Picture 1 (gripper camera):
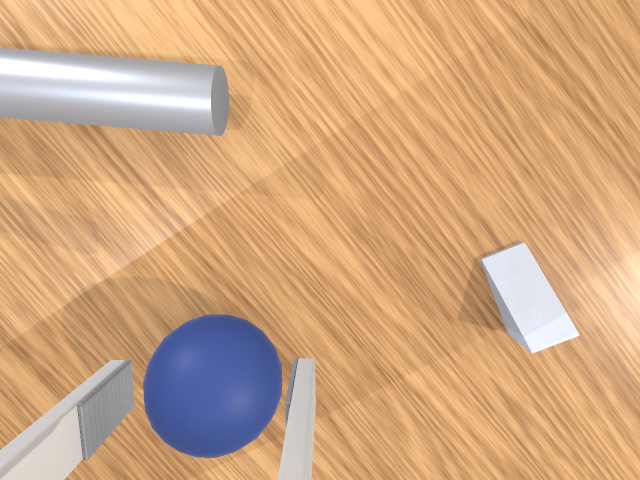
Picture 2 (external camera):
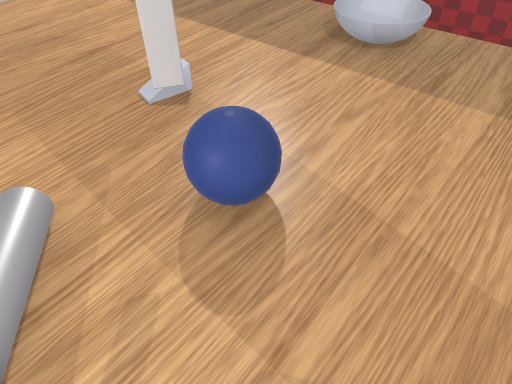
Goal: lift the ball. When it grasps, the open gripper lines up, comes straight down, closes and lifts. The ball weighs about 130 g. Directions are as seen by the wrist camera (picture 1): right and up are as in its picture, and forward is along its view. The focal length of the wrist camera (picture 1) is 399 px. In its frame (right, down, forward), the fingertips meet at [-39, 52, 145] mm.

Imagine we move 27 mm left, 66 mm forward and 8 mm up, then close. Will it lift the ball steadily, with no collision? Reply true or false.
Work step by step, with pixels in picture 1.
Open fingertips: [140, 323] and [251, 321]
Their height above the table: 42 mm
Way in: a finger hits the ball at [250, 341].
Answer: false

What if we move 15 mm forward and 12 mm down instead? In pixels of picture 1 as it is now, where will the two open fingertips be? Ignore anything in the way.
[151, 398] and [296, 397]

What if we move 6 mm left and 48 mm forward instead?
[166, 347] and [287, 346]

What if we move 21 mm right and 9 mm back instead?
[181, 392] and [354, 391]
